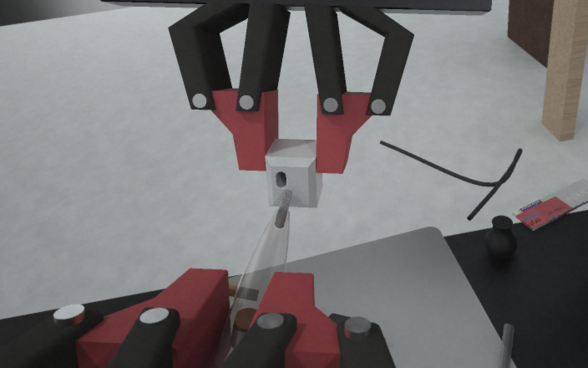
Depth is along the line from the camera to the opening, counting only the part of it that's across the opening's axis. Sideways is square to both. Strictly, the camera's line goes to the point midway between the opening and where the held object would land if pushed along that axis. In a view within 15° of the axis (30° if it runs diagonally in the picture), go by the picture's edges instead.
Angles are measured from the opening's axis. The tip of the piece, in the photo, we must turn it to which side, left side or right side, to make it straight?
right

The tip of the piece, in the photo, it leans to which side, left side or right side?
left

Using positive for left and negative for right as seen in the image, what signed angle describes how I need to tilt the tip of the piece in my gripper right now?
-2°

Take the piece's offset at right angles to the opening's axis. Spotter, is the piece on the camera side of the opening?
No

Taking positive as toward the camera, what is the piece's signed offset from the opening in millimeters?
-4 mm

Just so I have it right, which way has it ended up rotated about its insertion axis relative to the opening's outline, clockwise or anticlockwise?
Clockwise

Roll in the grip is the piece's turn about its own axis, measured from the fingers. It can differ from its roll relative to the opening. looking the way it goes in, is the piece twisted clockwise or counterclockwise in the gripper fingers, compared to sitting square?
clockwise

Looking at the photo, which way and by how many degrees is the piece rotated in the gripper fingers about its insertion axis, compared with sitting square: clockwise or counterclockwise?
clockwise, 14°

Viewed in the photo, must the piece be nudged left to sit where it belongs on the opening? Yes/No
Yes

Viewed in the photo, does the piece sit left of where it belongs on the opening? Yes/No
No

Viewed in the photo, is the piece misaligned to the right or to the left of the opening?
Right
